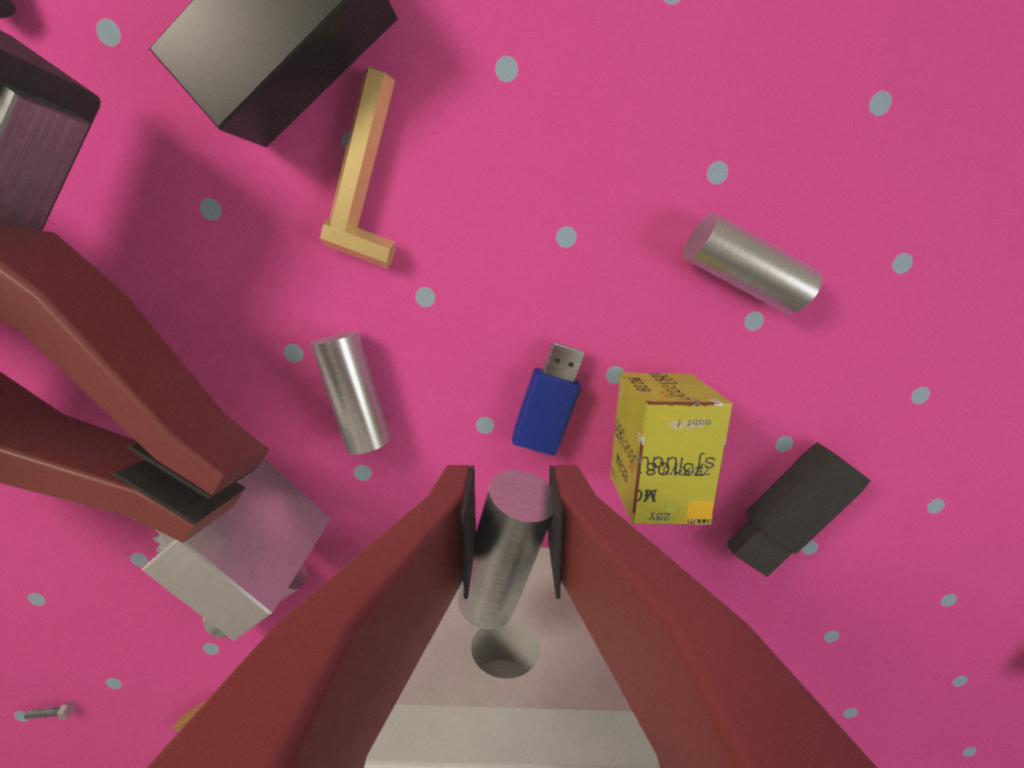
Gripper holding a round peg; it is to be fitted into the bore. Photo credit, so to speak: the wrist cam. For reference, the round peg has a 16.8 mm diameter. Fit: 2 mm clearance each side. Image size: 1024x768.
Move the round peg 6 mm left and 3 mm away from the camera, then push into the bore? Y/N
No. That move goes the wrong way. Tilt the round peg's rear end 11 deg left and 13 deg away from the camera, pivoting on its tip. Move the round peg 6 mm right and 3 mm away from the camera. Then push it straight in.
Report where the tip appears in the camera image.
(486, 600)
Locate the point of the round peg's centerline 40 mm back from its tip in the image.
(521, 500)
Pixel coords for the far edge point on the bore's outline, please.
(506, 619)
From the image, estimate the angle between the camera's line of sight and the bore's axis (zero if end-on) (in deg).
42 deg
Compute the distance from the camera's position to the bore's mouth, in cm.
15.9 cm
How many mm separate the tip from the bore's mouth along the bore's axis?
20 mm
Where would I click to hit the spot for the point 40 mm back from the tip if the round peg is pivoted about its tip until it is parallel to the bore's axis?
(493, 475)
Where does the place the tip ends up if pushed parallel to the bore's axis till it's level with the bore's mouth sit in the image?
(483, 654)
